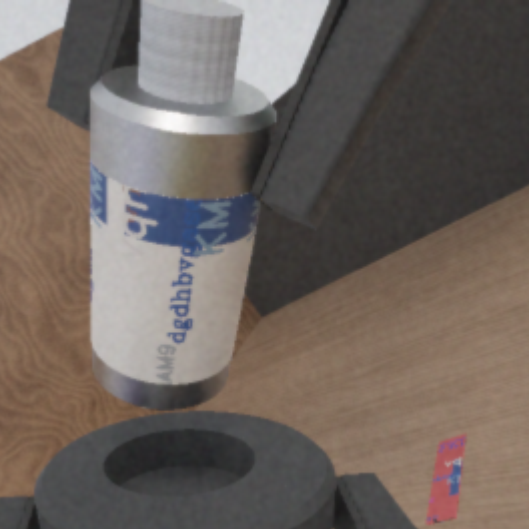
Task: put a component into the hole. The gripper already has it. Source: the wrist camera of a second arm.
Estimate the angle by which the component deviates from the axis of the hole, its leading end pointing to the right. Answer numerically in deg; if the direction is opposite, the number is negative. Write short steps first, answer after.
Leading end at (160, 372)
50 mm back along its center line: (179, 159)
If it were straight, that would be at (141, 144)
The difference has a component of 35.2 px to the right
At about 4.96 px/mm, that's 35.2 / 4.96 = 7.1 mm
Its back end leans asin(7.1 / 50) = 8° that way, so its leading end points to the left
Final answer: -8
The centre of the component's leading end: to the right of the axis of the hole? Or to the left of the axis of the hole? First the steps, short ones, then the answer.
Leading end at (160, 372), hole at (179, 459)
Gap along the axis ≈ 23.5 mm
Pushed straight in, it lands at (167, 456)
Its miss has a component of 12.0 px to the left
Scale that way ≈ 3.76 px/mm
Offset = 12.0 / 3.76 = 3.2 mm
Final answer: left
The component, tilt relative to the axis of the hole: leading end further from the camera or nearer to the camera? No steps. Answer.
further
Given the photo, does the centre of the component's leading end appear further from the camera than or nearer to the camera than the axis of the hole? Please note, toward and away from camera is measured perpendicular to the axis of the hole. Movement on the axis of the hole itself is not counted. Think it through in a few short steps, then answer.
Leading end at (160, 372), hole at (179, 459)
Gap along the axis ≈ 23.5 mm
Pushed straight in, it lands at (167, 456)
Its miss has a component of 3.2 px further from the camera
Scale that way ≈ 1.62 px/mm
Offset = 3.2 / 1.62 = 2.0 mm
Final answer: further
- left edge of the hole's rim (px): (103, 464)
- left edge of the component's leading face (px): (100, 369)
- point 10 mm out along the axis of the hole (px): (176, 424)
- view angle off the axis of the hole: 64°
